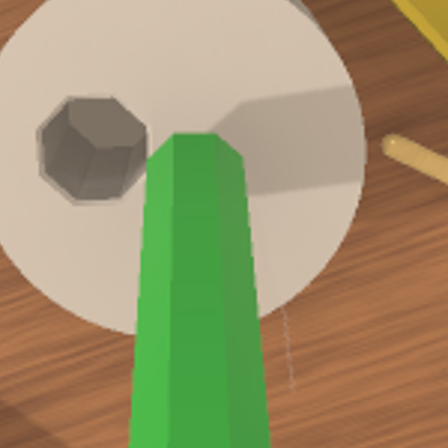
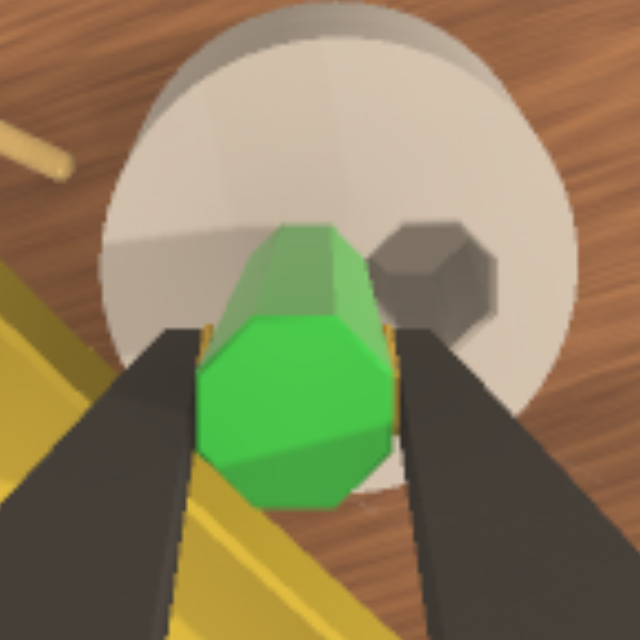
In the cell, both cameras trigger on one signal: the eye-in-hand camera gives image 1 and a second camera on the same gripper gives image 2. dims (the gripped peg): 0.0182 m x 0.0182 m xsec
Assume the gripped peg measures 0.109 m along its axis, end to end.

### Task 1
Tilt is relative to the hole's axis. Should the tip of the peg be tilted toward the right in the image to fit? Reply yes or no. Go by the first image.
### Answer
yes

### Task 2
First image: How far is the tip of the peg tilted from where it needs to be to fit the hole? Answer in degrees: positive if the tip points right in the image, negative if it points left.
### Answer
-4°

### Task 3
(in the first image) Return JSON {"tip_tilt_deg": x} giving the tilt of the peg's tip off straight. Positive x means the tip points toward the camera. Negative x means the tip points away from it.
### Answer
{"tip_tilt_deg": 11}

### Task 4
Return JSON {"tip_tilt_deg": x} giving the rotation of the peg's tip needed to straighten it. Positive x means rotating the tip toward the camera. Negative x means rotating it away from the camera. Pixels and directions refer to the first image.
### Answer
{"tip_tilt_deg": -11}
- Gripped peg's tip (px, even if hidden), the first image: (195, 174)
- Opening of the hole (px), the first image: (94, 151)
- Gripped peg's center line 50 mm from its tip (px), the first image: (198, 325)
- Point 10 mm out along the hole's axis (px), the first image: (89, 164)
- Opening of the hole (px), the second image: (428, 287)
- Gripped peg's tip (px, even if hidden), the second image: (306, 280)
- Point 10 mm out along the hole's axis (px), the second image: (433, 307)
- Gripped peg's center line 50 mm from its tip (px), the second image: (302, 324)
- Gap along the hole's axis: 6.9 mm
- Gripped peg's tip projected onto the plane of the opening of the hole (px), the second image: (306, 268)
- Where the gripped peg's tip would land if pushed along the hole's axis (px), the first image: (196, 164)

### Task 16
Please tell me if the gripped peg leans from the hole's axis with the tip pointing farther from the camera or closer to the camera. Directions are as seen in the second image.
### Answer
Farther
